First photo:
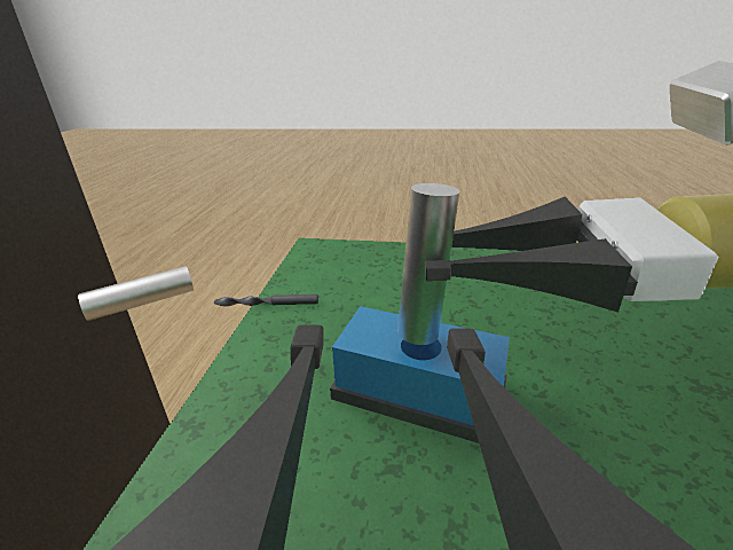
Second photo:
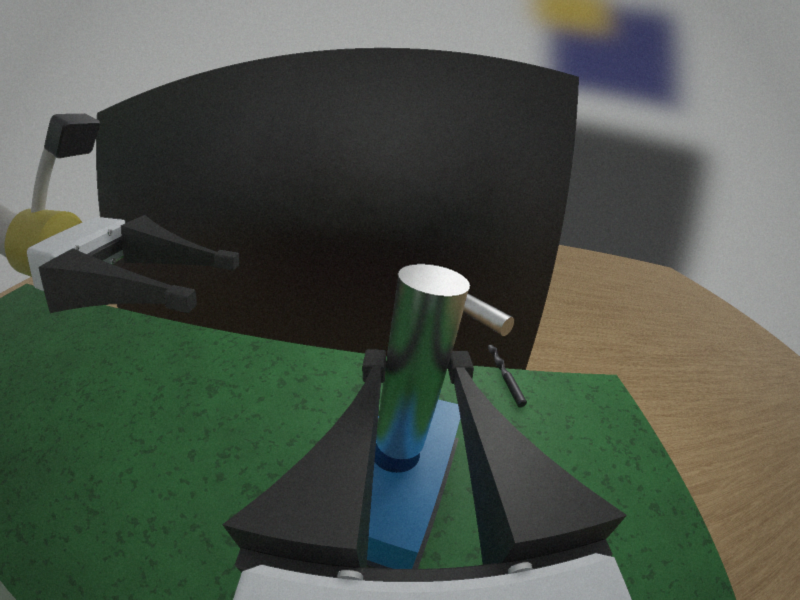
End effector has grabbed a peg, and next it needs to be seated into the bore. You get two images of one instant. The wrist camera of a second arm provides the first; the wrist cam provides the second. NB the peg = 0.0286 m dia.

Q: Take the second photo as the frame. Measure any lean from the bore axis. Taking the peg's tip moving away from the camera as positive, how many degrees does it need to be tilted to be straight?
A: -4°
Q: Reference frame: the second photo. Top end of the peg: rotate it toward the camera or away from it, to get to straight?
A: Away
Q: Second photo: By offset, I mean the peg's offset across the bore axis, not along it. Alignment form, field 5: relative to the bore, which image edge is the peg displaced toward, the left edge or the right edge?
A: Right edge
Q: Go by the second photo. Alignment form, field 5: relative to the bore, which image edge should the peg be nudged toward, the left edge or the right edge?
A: Left edge
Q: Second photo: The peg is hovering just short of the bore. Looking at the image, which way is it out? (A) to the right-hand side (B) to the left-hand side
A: A
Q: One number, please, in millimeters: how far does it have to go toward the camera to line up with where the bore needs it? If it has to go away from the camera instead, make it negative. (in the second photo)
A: +2.6 mm
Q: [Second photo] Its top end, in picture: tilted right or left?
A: right
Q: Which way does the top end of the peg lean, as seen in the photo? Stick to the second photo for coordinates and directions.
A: Right
